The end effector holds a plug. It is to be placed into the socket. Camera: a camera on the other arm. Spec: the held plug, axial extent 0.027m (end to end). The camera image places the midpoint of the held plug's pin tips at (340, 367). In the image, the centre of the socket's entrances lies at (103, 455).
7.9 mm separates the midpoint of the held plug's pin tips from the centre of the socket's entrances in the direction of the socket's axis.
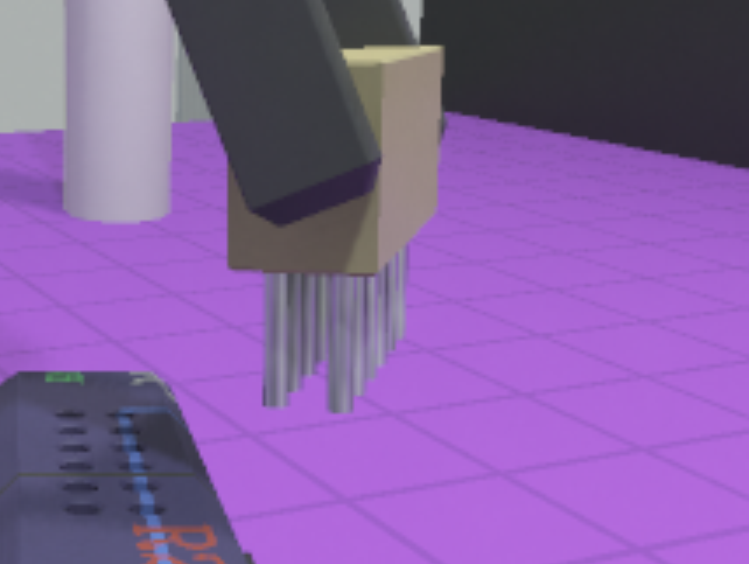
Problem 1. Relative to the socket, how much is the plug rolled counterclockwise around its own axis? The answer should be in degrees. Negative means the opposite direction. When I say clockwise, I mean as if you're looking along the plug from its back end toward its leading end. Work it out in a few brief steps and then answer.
Across its leading end, its midline runs from (299, 365) to (381, 370)
Matched to the socket, that would run from (299, 369) to (380, 366)
So it's rolled about 25° clockwise
Answer: -25

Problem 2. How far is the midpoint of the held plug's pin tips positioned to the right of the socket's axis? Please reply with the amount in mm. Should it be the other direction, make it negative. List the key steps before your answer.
Leading end at (340, 367), socket at (103, 455)
Gap along the axis ≈ 7.9 mm
Pushed straight in, it lands at (334, 454)
Its miss has a component of 230.3 px right
Scale that way ≈ 11.39 px/mm
Offset = 230.3 / 11.39 = 20.2 mm
Answer: 20.2

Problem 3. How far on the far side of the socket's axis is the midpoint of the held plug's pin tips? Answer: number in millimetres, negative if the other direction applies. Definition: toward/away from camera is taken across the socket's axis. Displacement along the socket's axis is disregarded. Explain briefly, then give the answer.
Leading end at (340, 367), socket at (103, 455)
Gap along the axis ≈ 7.9 mm
Pushed straight in, it lands at (334, 454)
Its miss has a component of 13.3 px to the far side
Scale that way ≈ 3.58 px/mm
Offset = 13.3 / 3.58 = 3.7 mm
Answer: 3.7

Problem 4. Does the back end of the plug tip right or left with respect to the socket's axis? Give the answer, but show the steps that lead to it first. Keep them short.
Leading end at (340, 367)
20 mm back along its center line: (345, 136)
If it were straight, that would be at (355, 136)
The difference has a component of 10.2 px left
At about 12.29 px/mm, that's 10.2 / 12.29 = 0.8 mm
Its back end leans asin(0.8 / 20) = 2° that way, so its leading end points right
Answer: Left
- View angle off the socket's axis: 71 degrees
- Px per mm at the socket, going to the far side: 3.8
